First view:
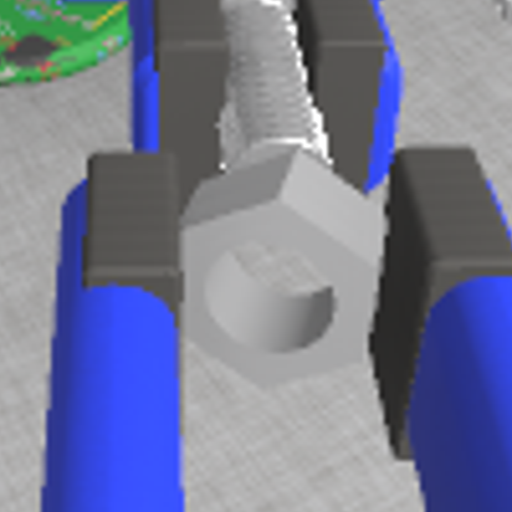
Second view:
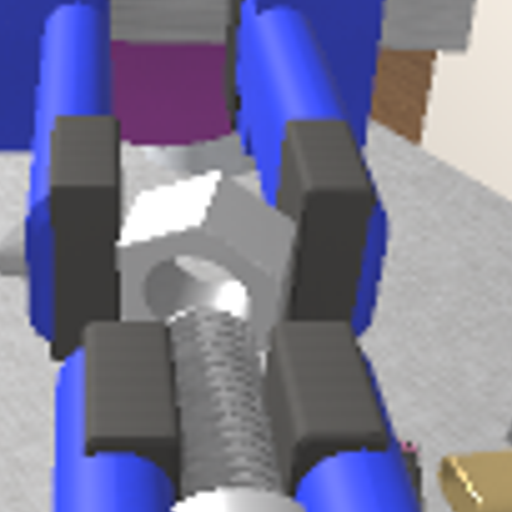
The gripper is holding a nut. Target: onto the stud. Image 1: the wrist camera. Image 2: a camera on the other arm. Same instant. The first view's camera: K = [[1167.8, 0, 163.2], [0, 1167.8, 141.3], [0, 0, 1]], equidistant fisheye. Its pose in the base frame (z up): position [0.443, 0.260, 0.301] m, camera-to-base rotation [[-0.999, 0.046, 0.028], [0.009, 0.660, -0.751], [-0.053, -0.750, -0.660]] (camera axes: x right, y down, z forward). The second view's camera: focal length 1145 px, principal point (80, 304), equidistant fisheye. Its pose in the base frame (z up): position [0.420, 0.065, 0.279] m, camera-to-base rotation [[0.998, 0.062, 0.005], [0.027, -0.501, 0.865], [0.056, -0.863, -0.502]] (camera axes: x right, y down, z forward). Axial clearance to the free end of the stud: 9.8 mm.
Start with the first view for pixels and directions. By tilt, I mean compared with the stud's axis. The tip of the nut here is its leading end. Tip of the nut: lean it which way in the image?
Left

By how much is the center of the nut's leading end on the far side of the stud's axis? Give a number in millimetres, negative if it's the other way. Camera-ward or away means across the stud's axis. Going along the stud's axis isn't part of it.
0

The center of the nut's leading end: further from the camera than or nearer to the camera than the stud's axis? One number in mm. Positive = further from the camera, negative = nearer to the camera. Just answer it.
0

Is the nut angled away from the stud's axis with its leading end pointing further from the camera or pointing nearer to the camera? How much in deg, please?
further, 14°

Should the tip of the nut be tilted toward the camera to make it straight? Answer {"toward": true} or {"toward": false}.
{"toward": true}
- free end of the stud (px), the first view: (279, 181)
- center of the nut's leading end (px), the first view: (290, 243)
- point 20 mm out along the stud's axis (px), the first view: (302, 315)
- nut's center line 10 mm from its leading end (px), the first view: (269, 298)
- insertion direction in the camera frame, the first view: [-0.04, -0.61, 0.79]
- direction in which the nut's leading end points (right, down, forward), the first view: [0.28, -0.45, 0.85]
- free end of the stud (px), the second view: (202, 350)
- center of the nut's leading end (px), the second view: (195, 299)
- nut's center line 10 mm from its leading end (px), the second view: (215, 245)
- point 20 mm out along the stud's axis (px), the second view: (188, 253)
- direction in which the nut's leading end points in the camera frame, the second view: [-0.32, 0.66, -0.68]
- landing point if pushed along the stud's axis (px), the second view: (203, 349)
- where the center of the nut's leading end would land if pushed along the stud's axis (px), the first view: (279, 181)

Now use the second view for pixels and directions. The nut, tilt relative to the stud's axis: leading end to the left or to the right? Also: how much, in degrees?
left, 20°

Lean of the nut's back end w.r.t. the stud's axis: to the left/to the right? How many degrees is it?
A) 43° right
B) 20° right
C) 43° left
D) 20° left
B
